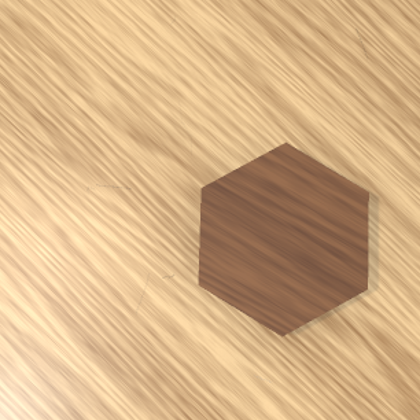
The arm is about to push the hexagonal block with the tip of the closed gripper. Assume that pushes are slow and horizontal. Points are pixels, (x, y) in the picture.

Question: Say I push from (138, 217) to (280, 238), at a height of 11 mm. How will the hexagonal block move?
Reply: It slides along with almost no turn.

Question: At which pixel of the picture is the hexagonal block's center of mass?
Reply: (282, 239)

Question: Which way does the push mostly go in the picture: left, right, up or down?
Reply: right
